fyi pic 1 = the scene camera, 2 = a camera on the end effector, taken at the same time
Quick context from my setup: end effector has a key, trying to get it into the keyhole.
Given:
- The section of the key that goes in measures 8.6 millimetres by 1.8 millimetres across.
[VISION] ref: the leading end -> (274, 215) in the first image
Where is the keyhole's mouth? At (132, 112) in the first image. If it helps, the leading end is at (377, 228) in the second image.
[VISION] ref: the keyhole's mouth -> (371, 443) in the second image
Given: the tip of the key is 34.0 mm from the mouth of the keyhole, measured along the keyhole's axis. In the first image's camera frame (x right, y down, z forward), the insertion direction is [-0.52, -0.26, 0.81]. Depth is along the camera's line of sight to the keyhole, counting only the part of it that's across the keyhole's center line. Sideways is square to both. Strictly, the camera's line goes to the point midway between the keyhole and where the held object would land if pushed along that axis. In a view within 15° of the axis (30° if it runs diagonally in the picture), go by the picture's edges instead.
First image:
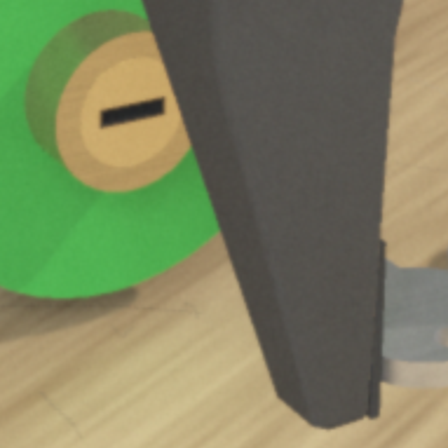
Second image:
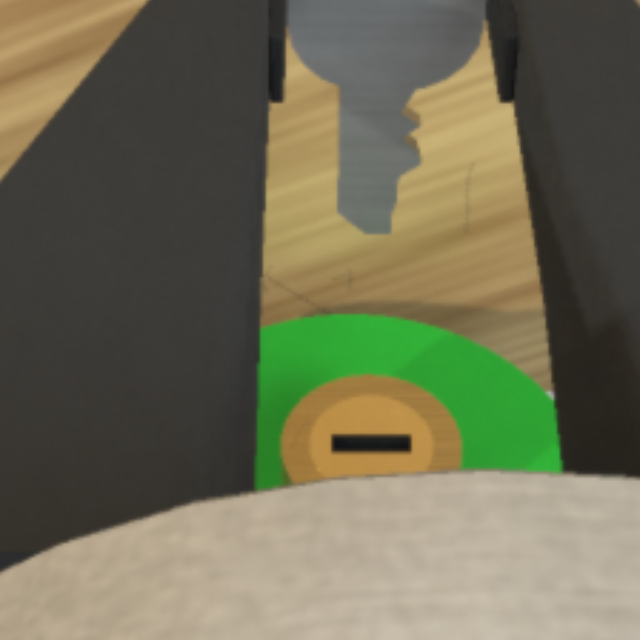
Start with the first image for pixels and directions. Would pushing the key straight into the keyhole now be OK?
Yes. It's lined up and straight, so push it straight in.
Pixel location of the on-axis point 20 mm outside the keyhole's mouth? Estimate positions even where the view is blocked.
(211, 170)
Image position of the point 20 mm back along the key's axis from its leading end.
(373, 290)
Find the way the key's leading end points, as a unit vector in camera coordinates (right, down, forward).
[-0.52, -0.27, 0.81]
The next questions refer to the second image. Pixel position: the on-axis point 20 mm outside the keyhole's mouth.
(375, 322)
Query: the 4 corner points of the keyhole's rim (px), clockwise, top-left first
(331, 435), (410, 435), (411, 452), (331, 452)
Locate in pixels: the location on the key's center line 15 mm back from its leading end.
(381, 116)
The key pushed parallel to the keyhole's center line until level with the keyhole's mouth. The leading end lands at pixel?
(371, 444)
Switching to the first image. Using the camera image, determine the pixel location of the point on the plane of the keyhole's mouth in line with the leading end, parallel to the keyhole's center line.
(132, 111)
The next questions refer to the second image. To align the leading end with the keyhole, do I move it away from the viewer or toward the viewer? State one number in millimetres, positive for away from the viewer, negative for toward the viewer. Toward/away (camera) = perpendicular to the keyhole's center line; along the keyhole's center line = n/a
0.1
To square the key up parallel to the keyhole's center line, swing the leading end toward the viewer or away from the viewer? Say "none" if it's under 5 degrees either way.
none
